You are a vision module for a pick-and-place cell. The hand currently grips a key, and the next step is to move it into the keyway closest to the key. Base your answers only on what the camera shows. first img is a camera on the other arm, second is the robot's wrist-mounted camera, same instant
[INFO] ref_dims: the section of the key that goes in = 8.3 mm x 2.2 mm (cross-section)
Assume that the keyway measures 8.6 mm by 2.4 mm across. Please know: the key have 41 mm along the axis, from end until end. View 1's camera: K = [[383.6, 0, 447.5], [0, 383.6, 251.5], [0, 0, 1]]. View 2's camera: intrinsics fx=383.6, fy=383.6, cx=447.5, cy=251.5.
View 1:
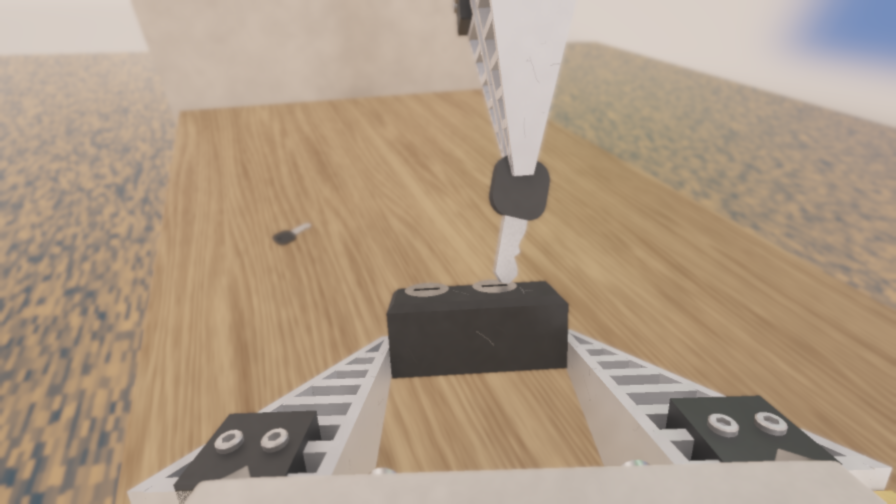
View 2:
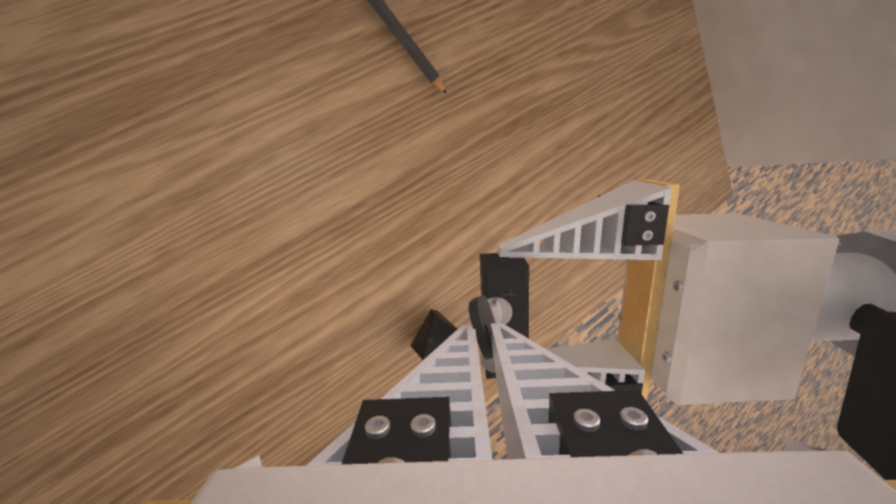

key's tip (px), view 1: (503, 282)
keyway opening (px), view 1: (494, 285)
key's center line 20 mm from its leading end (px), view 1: (514, 222)
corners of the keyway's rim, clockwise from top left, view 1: (481, 285), (506, 283), (508, 286), (481, 287)
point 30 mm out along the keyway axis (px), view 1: (492, 193)
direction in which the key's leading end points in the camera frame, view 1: [-0.17, 0.98, -0.04]
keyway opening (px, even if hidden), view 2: (495, 312)
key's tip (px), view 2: (498, 307)
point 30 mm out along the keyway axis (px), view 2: (504, 349)
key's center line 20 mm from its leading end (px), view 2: (490, 318)
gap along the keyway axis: 1.2 mm
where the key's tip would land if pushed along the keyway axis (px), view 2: (498, 306)
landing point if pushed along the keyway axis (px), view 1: (503, 286)

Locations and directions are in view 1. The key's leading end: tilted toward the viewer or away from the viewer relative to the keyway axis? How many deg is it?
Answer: toward, 16 degrees

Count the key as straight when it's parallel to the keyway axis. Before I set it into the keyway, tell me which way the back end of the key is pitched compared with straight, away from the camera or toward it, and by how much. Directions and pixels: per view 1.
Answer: Away from the camera by 16°

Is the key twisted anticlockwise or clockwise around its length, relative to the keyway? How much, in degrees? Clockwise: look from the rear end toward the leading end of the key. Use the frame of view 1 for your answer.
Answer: anticlockwise, 17 degrees

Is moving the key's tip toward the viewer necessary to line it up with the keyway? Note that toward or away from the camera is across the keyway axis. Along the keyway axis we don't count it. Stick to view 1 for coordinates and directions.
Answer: no

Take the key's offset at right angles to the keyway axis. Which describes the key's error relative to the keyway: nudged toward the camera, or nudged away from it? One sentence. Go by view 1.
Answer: It's nudged toward the camera.

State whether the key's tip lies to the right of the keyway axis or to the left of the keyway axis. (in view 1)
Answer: right

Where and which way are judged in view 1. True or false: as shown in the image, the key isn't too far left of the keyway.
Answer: True

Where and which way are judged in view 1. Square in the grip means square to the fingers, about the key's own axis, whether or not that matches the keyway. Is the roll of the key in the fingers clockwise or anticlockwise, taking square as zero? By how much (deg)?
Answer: anticlockwise, 16 degrees
